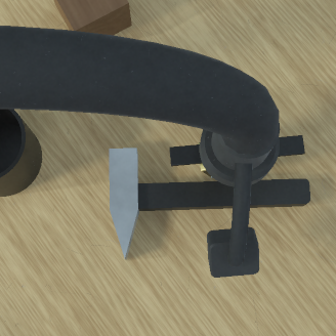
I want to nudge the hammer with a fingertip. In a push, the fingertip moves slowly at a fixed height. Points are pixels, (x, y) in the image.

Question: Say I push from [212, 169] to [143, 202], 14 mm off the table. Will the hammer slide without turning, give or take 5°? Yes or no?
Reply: No

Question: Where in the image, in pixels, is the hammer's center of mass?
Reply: [133, 193]

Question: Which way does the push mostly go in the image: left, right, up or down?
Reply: left
